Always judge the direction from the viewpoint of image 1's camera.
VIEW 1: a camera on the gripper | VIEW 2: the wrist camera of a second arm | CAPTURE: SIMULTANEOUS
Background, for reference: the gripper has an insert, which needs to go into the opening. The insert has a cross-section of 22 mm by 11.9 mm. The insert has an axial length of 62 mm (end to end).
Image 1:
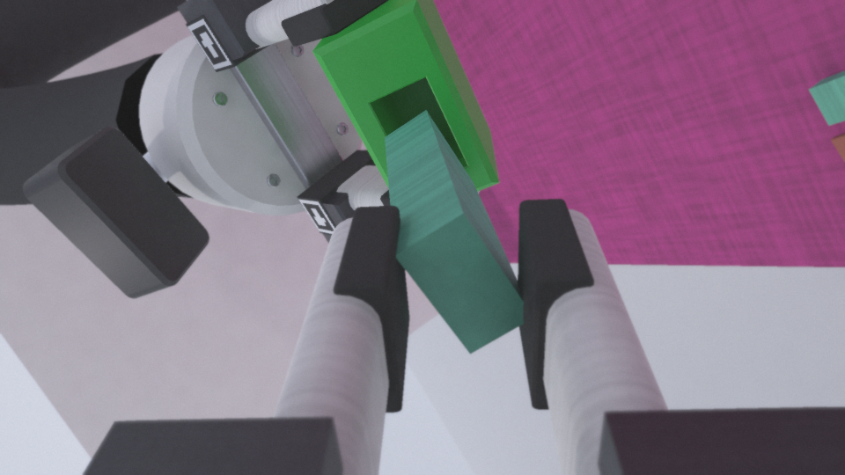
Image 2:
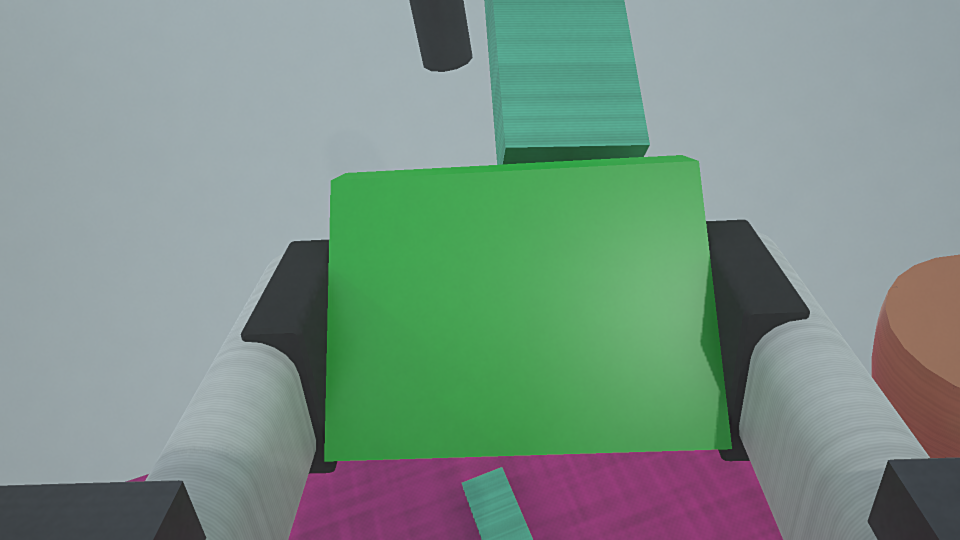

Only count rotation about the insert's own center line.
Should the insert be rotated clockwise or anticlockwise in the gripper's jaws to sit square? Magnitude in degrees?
29 degrees clockwise
